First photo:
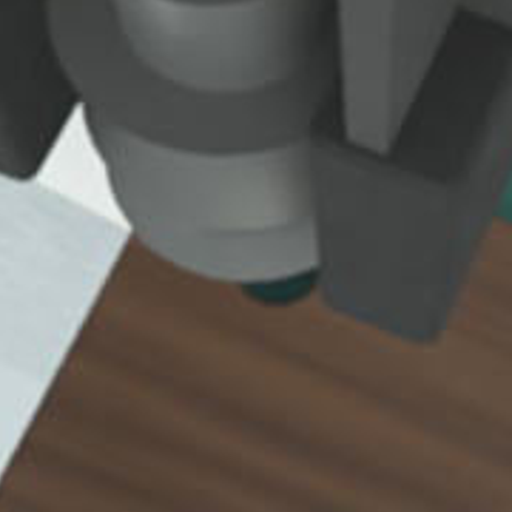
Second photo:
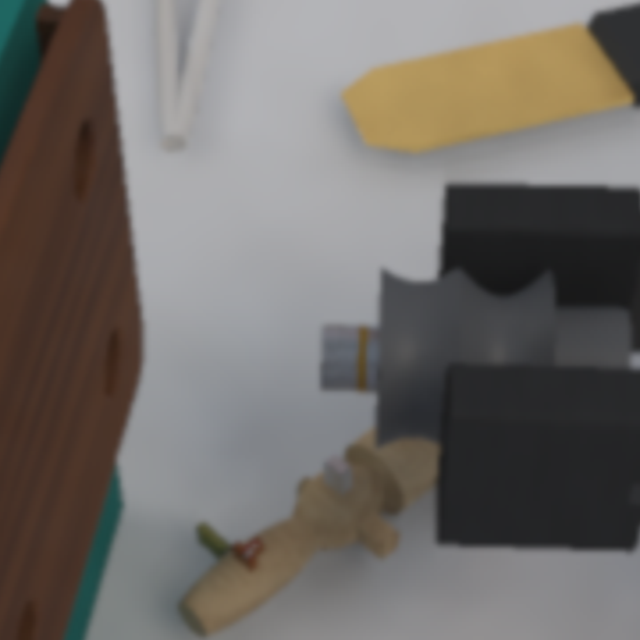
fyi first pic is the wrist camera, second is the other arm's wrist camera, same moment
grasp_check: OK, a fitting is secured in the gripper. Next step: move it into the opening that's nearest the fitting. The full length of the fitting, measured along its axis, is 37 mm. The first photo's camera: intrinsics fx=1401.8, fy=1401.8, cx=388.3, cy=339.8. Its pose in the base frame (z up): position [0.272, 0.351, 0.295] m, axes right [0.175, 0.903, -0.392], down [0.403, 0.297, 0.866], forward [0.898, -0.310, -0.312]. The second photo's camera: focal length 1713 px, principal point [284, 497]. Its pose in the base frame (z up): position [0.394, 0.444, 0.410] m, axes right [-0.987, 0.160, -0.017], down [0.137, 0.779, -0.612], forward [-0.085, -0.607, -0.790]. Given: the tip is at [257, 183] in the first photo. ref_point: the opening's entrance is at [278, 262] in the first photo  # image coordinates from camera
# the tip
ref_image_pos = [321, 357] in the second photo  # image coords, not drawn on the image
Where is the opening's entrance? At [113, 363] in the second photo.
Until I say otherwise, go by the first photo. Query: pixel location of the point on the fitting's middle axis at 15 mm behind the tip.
[243, 93]
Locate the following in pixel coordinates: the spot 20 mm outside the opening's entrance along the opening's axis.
[290, 185]
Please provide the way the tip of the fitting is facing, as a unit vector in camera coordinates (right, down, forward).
[-0.02, 0.33, 0.94]
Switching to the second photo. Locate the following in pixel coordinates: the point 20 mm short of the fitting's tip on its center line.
[482, 361]
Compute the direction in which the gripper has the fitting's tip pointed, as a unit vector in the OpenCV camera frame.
[-1.00, -0.03, 0.05]
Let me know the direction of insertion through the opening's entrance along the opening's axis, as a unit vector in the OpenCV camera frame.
[-0.99, -0.12, 0.12]
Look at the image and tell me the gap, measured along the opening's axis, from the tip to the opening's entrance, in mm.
27
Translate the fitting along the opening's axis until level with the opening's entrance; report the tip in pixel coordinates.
[114, 333]
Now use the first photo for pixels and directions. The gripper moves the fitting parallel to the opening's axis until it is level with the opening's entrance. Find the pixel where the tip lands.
[247, 287]
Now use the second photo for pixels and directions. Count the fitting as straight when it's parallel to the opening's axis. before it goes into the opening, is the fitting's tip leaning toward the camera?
yes
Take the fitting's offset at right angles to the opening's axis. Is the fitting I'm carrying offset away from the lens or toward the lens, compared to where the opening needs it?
It's offset toward the lens.
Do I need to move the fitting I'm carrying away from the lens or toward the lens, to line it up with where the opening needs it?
I need to move it away from the lens.
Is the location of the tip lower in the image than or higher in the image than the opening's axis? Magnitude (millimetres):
4 mm higher
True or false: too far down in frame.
False
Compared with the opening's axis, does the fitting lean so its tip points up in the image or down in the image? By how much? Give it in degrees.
5 deg down
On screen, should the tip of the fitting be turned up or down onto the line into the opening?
up
